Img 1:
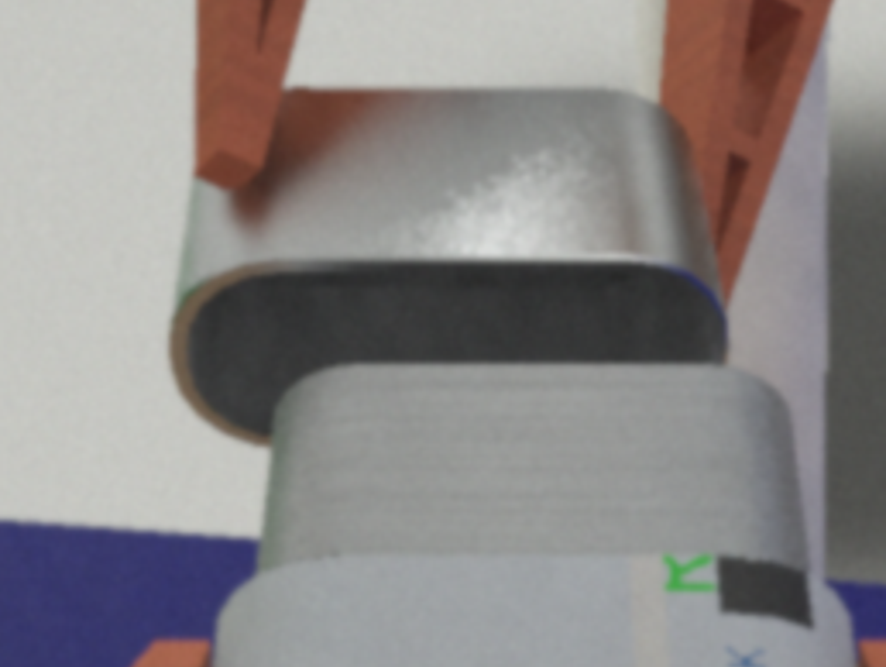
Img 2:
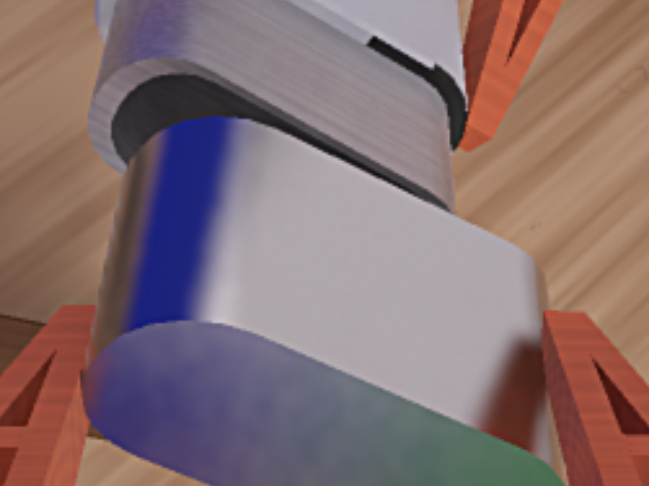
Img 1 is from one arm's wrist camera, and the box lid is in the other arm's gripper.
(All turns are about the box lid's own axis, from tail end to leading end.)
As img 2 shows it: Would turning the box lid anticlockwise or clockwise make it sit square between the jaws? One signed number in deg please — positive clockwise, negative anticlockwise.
-31
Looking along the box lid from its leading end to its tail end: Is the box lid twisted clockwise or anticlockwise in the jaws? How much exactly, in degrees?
anticlockwise, 31 degrees
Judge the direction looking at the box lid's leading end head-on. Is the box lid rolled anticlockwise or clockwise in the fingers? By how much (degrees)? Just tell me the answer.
anticlockwise, 31 degrees
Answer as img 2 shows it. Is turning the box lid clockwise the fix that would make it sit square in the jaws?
no
